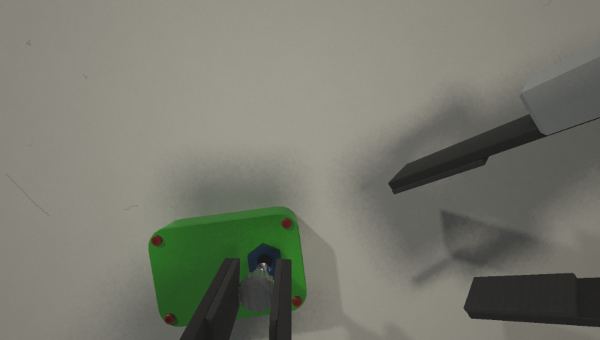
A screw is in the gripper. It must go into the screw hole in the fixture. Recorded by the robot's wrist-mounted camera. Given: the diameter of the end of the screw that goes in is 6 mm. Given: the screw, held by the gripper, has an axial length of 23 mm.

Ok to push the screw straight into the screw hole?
Yes. It's lined up and straight, so slide it straight in.
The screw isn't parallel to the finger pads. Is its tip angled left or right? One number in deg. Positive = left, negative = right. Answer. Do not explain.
0
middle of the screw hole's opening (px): (264, 263)
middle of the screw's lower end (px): (262, 268)
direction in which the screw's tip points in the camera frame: [-0.02, -0.07, 1.00]
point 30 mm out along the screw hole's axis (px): (257, 294)
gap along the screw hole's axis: 7 mm
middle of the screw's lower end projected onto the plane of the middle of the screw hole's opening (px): (264, 262)
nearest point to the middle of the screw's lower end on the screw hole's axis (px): (263, 269)
